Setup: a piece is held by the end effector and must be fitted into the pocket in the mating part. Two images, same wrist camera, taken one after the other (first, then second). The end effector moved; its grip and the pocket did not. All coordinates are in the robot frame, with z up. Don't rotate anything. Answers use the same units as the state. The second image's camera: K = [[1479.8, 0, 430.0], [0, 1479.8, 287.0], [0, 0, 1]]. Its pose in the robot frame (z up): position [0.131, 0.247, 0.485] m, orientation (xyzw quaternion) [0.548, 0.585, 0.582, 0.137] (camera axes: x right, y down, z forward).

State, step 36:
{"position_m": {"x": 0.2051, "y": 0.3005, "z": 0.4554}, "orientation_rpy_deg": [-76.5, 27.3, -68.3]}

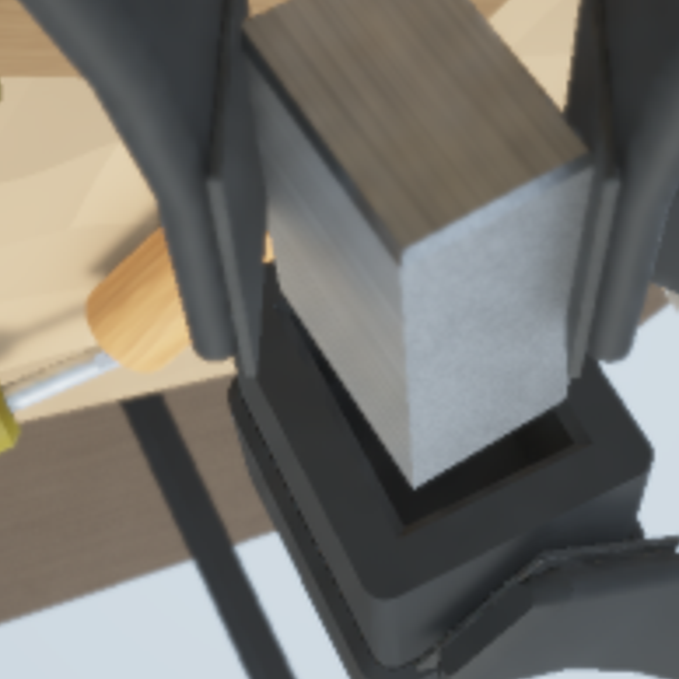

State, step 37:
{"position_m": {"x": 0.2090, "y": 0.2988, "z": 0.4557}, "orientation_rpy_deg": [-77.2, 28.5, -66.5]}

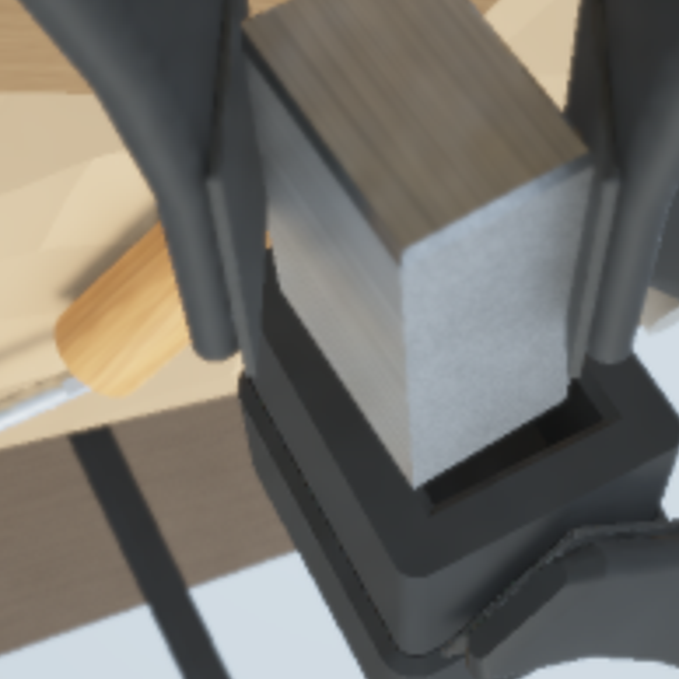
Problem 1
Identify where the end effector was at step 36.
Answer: {"x": 0.2051, "y": 0.3005, "z": 0.4554}
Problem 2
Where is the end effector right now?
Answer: {"x": 0.2090, "y": 0.2988, "z": 0.4557}
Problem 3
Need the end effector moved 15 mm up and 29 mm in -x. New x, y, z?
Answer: {"x": 0.1800, "y": 0.2988, "z": 0.4707}
